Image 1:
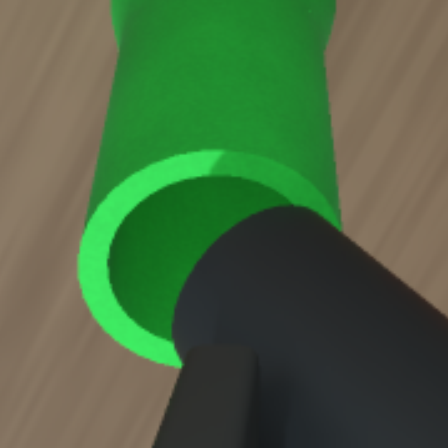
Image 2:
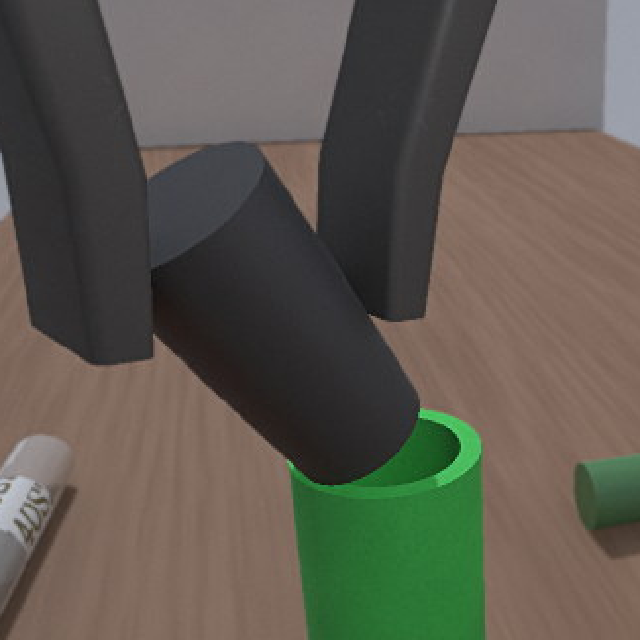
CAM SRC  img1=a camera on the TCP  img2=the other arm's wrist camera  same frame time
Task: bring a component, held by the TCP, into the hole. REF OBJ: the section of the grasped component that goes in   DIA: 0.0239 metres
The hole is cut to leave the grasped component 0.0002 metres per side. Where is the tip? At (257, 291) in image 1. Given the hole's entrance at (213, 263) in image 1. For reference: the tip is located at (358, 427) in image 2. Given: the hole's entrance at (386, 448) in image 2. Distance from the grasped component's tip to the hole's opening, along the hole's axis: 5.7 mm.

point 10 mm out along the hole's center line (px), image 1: (210, 324)
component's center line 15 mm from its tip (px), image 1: (332, 372)
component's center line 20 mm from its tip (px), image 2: (286, 341)
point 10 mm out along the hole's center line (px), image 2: (382, 392)
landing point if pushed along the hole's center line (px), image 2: (360, 460)
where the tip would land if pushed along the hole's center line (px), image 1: (257, 258)
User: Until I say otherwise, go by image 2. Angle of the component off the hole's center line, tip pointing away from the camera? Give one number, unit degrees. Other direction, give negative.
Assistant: 18
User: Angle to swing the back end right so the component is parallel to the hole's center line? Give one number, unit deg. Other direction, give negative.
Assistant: 26
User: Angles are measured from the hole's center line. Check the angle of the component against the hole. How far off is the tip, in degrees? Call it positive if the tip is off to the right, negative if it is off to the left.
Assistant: +26°
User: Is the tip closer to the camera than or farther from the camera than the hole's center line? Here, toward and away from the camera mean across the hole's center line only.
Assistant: closer
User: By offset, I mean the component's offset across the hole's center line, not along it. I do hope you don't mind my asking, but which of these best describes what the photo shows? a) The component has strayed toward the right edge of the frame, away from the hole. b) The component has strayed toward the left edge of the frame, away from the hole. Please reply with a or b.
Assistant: b
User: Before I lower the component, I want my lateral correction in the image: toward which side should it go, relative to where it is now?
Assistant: The right.
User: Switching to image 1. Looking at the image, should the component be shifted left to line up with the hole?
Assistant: Yes
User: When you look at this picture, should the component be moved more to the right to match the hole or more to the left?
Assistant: left
